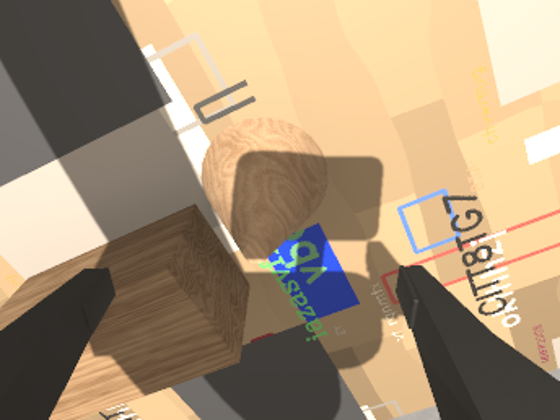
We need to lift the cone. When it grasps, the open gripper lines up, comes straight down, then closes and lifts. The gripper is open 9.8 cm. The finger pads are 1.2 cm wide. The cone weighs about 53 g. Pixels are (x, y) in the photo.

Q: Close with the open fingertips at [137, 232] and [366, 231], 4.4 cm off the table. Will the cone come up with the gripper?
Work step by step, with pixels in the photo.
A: Way in: clear.
The fingers overlap it by 2.2 cm from their tips.
Width at the pads: 2.7 cm
Once gripped, the pads press on it about 25° from head-on.
Weight: about 53 g
Center of mass: [263, 196], 0.4 cm horizontally from the middle of where it's gripped
The pads can hold that.
Answer: Yes.
